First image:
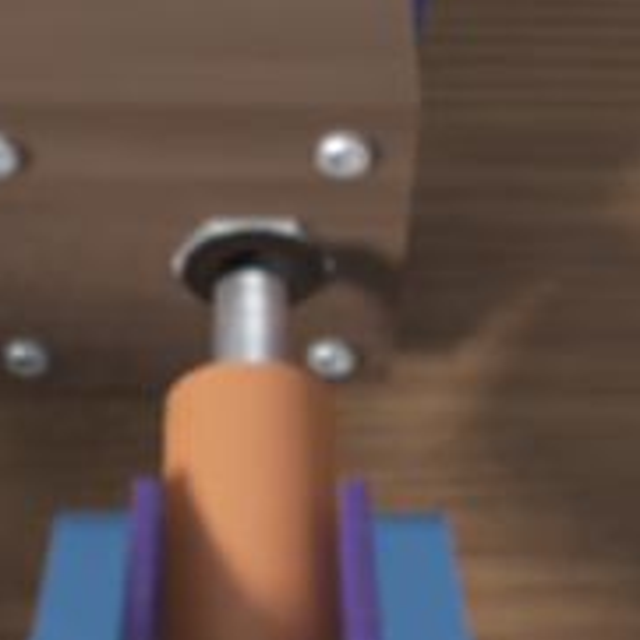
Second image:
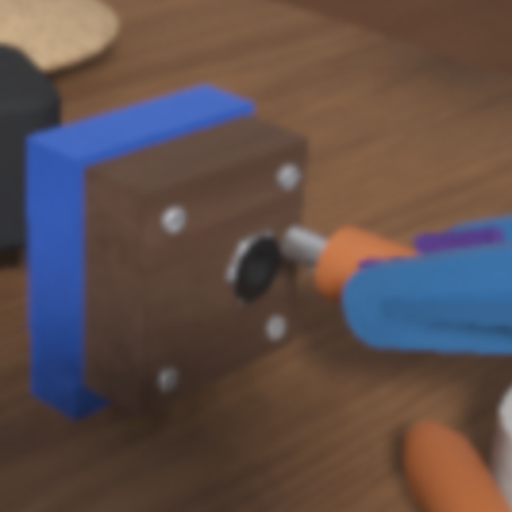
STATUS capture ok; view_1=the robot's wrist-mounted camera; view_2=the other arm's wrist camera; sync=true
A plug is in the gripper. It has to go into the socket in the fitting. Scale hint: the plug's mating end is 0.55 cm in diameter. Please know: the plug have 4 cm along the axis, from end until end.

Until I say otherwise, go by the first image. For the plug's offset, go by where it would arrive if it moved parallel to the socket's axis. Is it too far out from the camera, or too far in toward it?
Too far in toward the camera, 8 mm.

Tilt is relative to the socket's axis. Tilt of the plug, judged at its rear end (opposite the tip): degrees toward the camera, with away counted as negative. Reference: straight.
2°

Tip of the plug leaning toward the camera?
No
